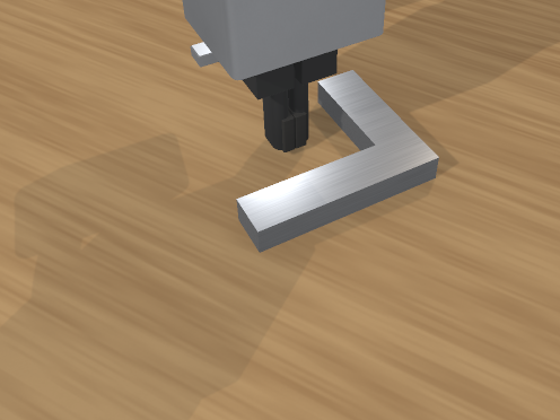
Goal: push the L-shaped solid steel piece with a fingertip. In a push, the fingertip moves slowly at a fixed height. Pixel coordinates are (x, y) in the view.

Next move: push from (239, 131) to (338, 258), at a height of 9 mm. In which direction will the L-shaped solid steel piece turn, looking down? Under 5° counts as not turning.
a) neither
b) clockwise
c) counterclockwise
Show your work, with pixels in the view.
In the view, it goes mostly down.
The center of mass is at (349, 159).
The push's line passes left of the center of mass.
Pushing down, left of the center of mass, turns it counterclockwise.
Answer: c
